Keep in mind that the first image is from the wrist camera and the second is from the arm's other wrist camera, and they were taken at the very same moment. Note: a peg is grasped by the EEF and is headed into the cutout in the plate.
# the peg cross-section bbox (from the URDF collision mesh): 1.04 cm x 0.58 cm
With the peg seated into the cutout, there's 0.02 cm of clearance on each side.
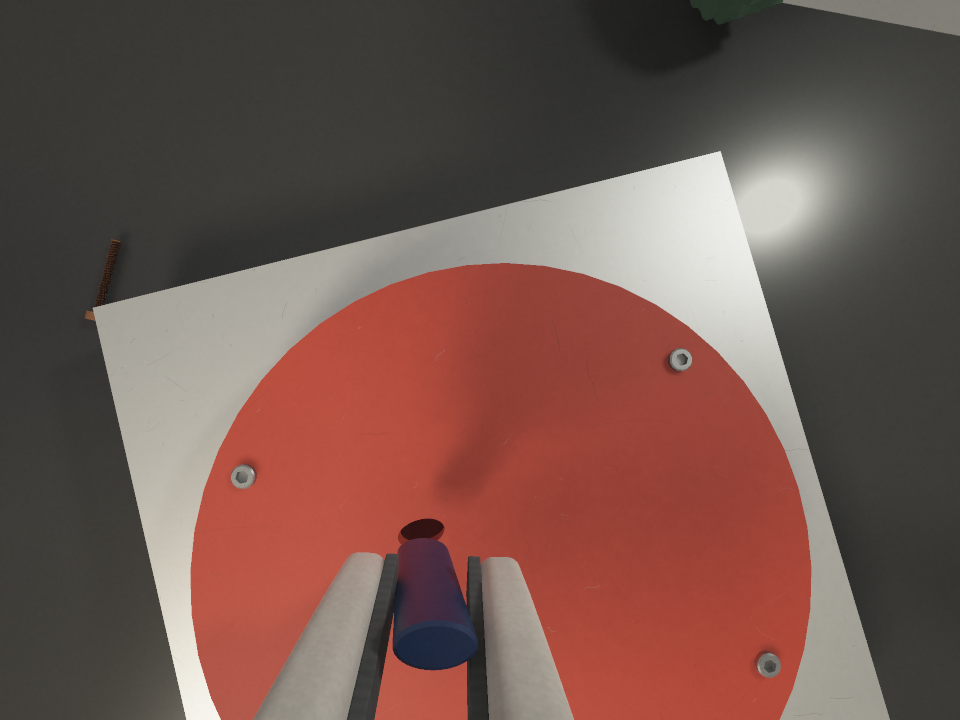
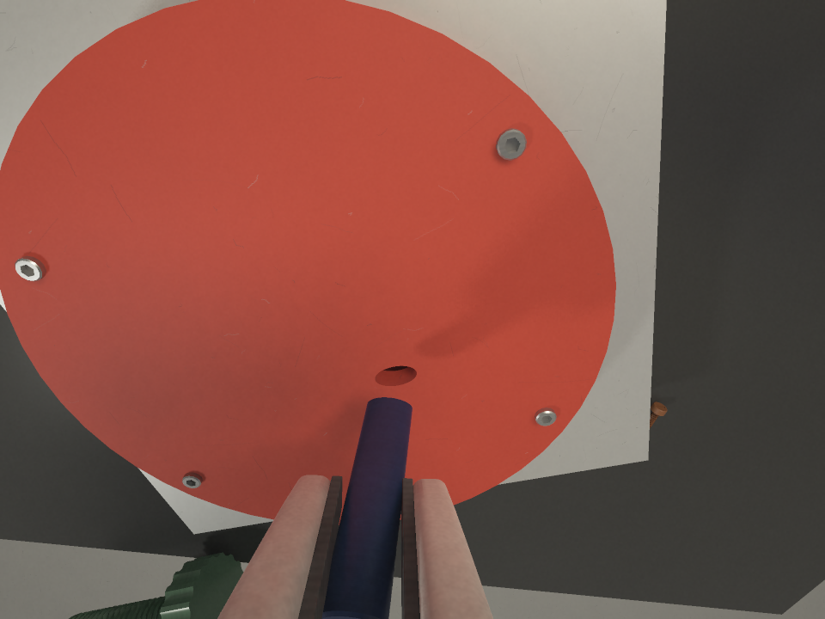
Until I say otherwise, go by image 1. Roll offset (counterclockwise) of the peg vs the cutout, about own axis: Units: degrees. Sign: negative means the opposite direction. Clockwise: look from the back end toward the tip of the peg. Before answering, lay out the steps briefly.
Across its tip, its midline runs from (400, 551) to (445, 552)
Matched to the cutout, that would run from (400, 558) to (444, 545)
So it's rolled about 17° clockwise
Answer: -17

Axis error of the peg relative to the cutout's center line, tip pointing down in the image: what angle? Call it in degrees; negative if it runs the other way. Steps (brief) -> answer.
Tip at (423, 552)
30 mm back along its center line: (430, 604)
If it were straight, that would be at (410, 610)
The difference has a component of 6.1 px up in the image
At about 6.99 px/mm, that's 6.1 / 6.99 = 0.9 mm
Its back end leans asin(0.9 / 30) = 2° that way, so its tip points down in the image
Answer: 2

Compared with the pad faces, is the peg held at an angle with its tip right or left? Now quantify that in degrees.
Left, 5 degrees

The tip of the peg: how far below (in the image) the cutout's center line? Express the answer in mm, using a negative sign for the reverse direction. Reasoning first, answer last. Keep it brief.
Tip at (423, 552), cutout at (421, 533)
Gap along the axis ≈ 11.4 mm
Pushed straight in, it lands at (426, 537)
Its miss has a component of 4.3 px down in the image
Scale that way ≈ 4.54 px/mm
Offset = 4.3 / 4.54 = 0.9 mm
Answer: 0.9

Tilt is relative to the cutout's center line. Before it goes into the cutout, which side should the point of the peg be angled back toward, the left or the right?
It should be angled back toward the right.

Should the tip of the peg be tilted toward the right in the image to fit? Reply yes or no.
yes

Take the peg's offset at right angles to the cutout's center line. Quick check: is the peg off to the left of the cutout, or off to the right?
It's off to the right.

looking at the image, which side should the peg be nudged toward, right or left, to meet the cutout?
left
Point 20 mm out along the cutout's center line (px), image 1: (414, 560)
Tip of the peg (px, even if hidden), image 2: (390, 405)
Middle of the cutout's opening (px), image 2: (395, 376)
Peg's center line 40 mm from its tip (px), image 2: (358, 591)
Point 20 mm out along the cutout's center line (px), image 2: (394, 436)
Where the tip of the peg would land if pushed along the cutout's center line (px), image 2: (391, 373)

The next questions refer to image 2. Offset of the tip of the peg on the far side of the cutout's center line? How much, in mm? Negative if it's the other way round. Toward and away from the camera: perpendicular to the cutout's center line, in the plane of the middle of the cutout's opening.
-0.9

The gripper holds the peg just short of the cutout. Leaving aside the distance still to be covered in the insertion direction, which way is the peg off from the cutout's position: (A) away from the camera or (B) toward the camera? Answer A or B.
B
